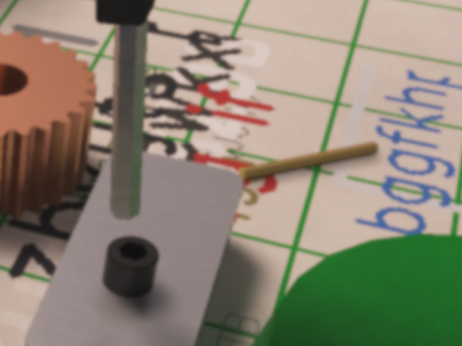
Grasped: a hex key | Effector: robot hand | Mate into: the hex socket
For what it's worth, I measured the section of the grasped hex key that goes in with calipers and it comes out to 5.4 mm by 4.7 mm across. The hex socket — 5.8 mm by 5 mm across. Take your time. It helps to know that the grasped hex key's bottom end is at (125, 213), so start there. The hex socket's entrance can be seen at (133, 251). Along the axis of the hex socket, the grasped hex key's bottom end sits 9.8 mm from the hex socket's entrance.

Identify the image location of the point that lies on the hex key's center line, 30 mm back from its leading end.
(129, 61)
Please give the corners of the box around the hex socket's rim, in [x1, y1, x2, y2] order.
[118, 241, 147, 260]
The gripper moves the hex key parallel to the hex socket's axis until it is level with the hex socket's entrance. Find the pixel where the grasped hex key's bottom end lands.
(117, 254)
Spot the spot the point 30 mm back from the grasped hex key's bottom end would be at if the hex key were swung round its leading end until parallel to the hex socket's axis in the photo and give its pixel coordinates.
(150, 67)
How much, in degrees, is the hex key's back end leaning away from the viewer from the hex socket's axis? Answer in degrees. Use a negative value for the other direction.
+3.2
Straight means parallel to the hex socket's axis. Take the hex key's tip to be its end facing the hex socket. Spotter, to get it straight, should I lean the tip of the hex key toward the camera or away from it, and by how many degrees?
Away from the camera, 3.2°
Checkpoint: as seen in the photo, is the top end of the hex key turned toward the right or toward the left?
left
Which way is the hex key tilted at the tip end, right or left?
Right
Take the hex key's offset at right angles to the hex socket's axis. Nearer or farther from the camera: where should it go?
farther
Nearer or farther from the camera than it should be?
nearer
